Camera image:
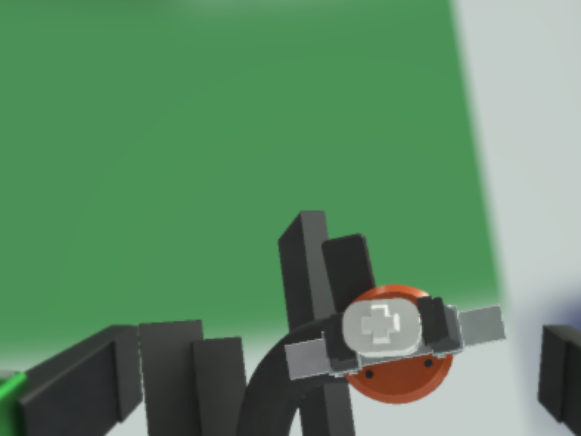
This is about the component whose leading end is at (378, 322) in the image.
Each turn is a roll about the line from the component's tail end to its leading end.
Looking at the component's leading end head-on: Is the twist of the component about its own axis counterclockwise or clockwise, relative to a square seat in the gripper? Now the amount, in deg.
Clockwise, 8°

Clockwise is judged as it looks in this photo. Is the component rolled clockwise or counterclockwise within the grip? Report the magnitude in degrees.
Clockwise, 8°

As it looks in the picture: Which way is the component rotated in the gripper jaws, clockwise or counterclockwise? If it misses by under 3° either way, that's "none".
Clockwise

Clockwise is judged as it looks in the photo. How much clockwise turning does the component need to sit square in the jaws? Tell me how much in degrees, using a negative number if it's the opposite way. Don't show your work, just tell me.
-8
